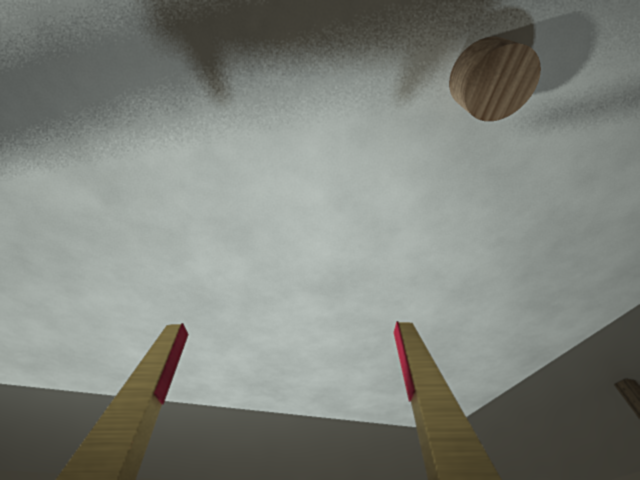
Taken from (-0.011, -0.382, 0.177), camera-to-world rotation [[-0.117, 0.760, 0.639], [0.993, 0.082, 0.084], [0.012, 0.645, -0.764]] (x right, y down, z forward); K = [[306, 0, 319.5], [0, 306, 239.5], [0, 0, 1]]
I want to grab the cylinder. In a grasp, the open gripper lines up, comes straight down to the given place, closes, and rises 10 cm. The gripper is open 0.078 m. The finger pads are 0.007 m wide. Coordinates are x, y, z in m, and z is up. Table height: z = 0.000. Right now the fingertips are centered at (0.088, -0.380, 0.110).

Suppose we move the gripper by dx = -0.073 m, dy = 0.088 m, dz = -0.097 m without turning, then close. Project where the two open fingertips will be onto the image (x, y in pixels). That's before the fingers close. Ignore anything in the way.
(412, 81) and (571, 81)

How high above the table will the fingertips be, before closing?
0.013 m

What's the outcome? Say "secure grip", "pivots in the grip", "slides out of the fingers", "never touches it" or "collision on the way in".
secure grip

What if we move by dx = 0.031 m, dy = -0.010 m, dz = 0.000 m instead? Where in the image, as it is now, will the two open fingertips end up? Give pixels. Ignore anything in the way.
(173, 368) and (352, 366)

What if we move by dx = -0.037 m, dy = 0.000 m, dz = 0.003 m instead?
(162, 264) and (430, 262)

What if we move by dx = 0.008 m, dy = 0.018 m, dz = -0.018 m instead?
(244, 306) and (421, 304)

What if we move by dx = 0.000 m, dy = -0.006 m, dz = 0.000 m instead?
(168, 327) and (378, 325)

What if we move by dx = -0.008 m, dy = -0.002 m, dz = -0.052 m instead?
(214, 225) and (375, 224)

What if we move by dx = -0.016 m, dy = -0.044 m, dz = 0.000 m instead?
(40, 293) and (278, 291)

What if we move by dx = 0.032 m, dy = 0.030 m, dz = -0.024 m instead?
(273, 327) and (426, 326)
